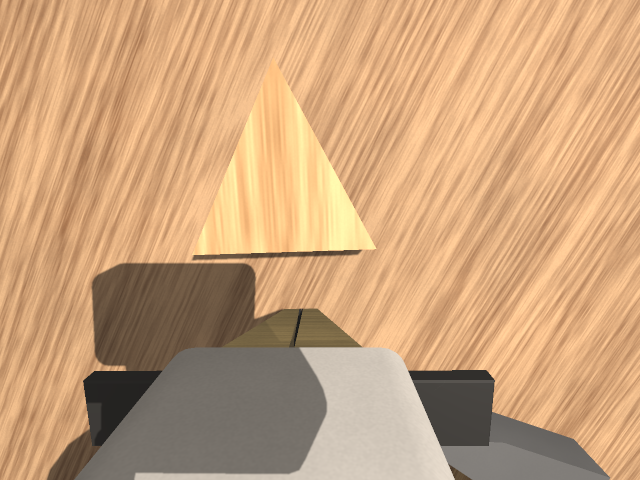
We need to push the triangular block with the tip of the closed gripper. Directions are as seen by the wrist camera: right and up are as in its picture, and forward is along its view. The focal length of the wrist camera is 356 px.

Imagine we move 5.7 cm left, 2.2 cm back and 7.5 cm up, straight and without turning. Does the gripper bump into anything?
Yes
